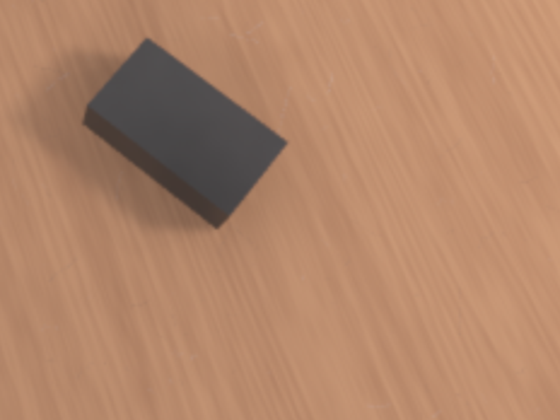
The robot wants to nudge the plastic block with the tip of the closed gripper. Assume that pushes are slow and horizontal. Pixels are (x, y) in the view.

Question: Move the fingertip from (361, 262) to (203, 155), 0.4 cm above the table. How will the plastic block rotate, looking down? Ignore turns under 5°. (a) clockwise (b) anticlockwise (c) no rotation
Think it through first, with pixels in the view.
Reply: In the view, it goes mostly left.
The center of mass is at (181, 132). Projected to the push's height, it's at (178, 138).
The push's line passes through the center of mass.
Pushing left, through the center of mass, slides it with almost no turn.
Answer: c
